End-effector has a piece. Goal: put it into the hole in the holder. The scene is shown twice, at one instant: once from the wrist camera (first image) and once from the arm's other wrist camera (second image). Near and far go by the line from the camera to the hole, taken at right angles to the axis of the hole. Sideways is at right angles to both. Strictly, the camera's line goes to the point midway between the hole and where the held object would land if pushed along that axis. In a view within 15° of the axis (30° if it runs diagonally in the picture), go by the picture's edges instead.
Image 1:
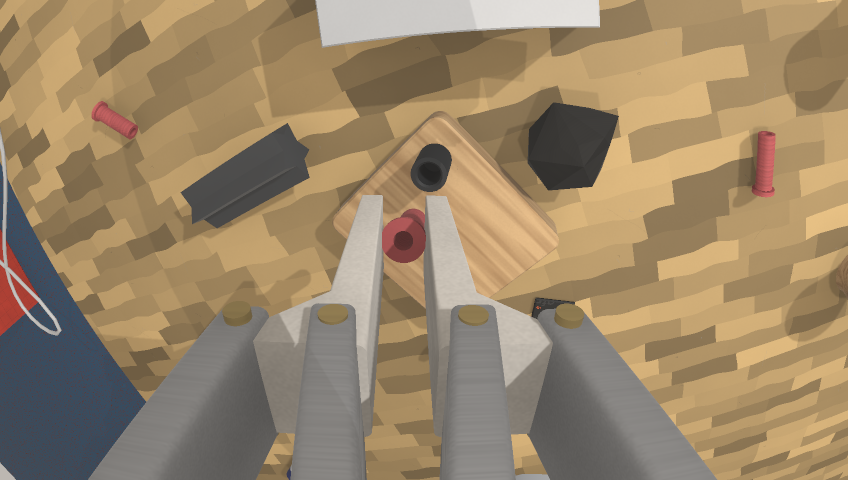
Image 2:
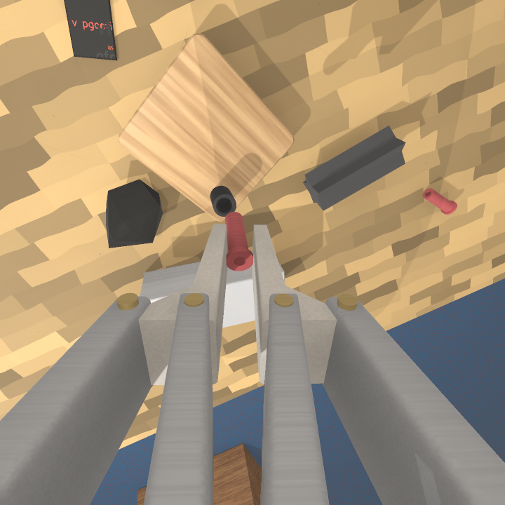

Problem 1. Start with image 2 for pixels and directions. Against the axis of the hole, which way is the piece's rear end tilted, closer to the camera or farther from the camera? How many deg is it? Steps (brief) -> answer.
If it were straight, the piece would be seen about 23° from end-on
It's seen about 38° from end-on
Its rear end leans 38 - 23 = 15° farther from the camera, so its tip points closer to the camera
Answer: 15° farther
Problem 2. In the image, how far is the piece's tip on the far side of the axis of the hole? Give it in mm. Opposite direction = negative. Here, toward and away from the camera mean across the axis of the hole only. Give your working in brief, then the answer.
Image 2: tip at (233, 219), hole at (224, 205)
Image 1: tip at (413, 222), hole at (428, 174)
Let g be the gap along the axis, d the offset away from image 2's camera, and s the offset to the right in image 2
s ≈ 1.5 mm
In image 2 it looks 7.2 mm out along the axis: 0.34 g + 0.94 d - 0.01 s = 7.2
In image 1 it looks 14.8 mm out along the axis: 0.36 g - 0.71 d + 0.6 s = 14.8
Solving: g = 31.4 mm, d = -3.7 mm
Answer: -3.7
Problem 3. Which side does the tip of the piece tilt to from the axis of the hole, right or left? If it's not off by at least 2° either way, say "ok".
right
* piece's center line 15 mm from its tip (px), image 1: (408, 231)
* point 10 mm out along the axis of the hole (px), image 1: (424, 184)
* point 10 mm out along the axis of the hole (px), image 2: (227, 211)
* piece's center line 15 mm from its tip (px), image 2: (237, 240)
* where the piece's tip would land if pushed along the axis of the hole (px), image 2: (224, 198)
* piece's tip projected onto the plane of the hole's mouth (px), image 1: (428, 185)
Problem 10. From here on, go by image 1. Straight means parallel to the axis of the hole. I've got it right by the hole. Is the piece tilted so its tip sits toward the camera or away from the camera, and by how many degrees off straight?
Tip away from the camera, 17°
